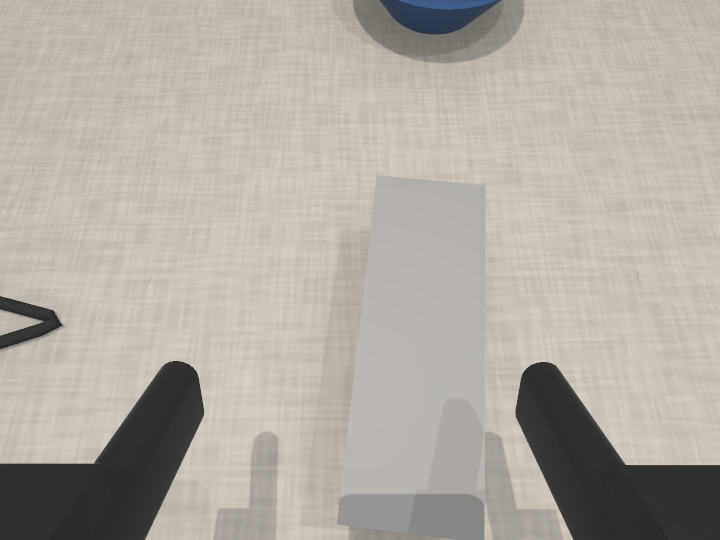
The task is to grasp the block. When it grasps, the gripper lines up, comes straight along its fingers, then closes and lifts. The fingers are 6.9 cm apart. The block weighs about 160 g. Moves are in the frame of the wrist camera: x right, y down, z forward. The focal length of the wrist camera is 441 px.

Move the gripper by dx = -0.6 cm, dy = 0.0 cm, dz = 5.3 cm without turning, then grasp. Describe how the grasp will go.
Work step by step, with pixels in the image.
Open fingertips: (240, 348) and (442, 348)
Their height above the table: 2.4 cm
Way in: a finger hits the block at (475, 433).
Answer: A finger hits the block on the way in.

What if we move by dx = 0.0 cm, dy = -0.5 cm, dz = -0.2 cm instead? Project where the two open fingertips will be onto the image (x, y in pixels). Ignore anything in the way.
(201, 370) and (518, 371)

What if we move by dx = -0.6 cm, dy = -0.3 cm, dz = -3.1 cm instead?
(93, 424) and (549, 425)
